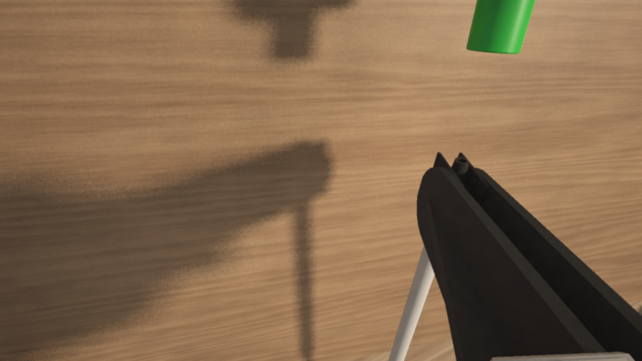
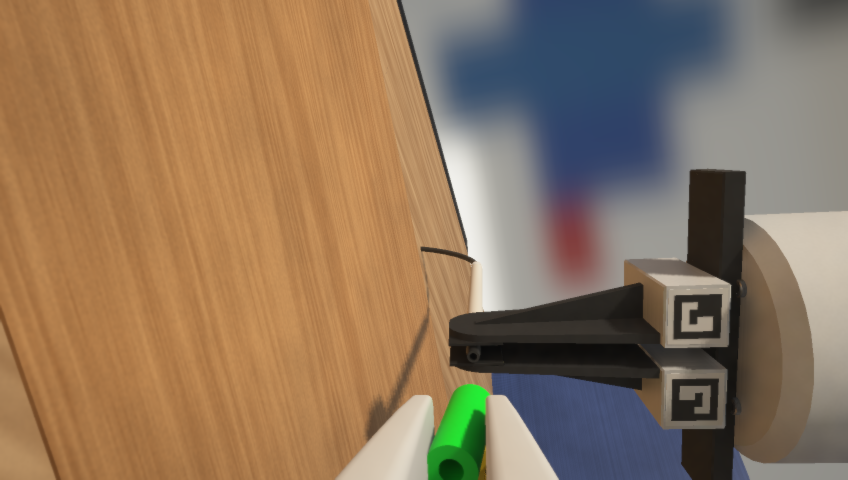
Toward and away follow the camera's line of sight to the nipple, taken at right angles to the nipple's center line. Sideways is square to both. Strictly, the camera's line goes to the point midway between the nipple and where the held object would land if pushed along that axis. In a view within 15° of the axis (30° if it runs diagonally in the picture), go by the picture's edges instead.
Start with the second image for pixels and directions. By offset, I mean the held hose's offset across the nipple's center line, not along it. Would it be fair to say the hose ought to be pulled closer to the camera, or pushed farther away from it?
pulled
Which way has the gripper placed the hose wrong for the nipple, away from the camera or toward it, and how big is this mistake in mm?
Away from the camera, 1.4 mm.
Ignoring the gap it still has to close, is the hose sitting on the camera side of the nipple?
No
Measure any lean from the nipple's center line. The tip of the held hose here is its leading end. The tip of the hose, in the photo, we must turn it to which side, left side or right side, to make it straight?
left
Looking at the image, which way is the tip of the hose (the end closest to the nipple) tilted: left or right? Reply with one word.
right
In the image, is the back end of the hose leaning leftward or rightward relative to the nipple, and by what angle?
Leftward, 7°
